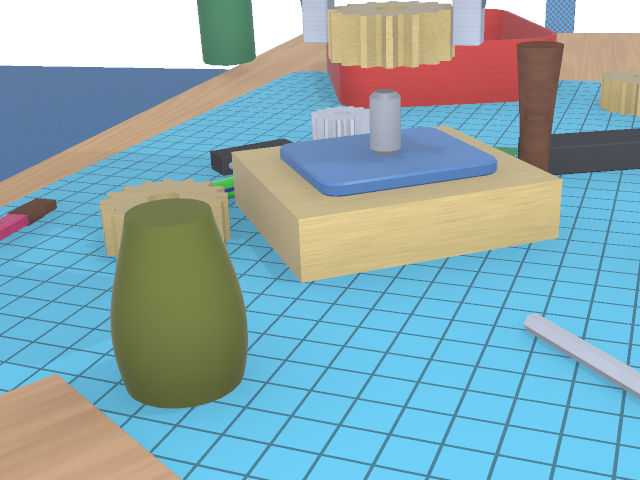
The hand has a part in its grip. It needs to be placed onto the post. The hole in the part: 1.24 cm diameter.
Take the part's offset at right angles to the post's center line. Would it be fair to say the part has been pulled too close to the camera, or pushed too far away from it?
pushed
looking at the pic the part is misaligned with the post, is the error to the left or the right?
to the right
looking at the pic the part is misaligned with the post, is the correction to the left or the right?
to the left
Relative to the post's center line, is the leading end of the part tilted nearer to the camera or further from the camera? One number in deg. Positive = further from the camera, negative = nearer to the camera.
0.0
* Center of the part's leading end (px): [391, 57]
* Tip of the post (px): [384, 91]
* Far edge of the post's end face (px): [384, 89]
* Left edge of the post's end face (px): [374, 91]
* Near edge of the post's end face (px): [384, 93]
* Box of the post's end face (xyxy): [374, 89, 395, 93]
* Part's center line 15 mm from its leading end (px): [391, 17]
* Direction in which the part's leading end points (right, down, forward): [0.04, 0.93, 0.36]
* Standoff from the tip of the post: 12.0 mm
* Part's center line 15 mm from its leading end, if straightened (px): [391, 17]
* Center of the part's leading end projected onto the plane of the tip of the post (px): [391, 88]
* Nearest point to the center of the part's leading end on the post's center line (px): [384, 59]
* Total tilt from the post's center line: 0.0°
